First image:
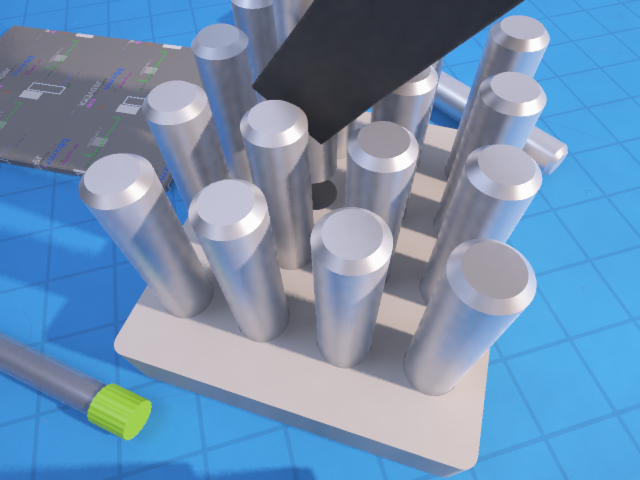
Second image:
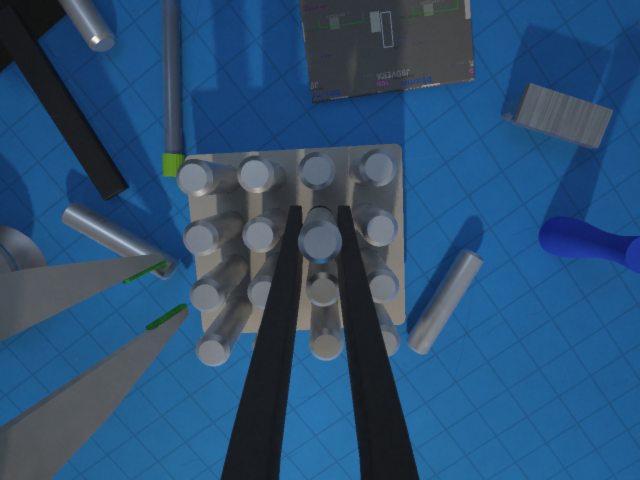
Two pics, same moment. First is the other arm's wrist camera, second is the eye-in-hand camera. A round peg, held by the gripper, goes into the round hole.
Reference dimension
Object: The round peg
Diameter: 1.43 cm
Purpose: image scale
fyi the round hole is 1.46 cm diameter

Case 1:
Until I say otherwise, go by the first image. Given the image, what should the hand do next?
It's lined up and straight, so guide it straight in.
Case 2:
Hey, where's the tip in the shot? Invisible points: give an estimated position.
[314, 169]
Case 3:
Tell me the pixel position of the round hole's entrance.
[315, 192]
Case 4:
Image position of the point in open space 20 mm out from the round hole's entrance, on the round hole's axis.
[313, 150]
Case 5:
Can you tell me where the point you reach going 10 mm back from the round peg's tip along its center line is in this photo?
[313, 146]
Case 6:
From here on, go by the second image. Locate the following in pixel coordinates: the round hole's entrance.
[320, 219]
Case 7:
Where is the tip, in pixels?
[319, 221]
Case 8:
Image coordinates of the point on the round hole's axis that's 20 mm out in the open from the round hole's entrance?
[320, 223]
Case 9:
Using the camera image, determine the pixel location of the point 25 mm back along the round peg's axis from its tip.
[319, 227]
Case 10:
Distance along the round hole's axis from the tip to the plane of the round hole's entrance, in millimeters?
11.4 mm
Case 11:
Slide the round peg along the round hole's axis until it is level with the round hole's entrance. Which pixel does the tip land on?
[319, 219]
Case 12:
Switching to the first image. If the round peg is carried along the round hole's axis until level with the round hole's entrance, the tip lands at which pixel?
[315, 192]
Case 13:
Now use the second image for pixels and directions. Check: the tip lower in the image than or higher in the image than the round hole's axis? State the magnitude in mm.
0.1 mm higher
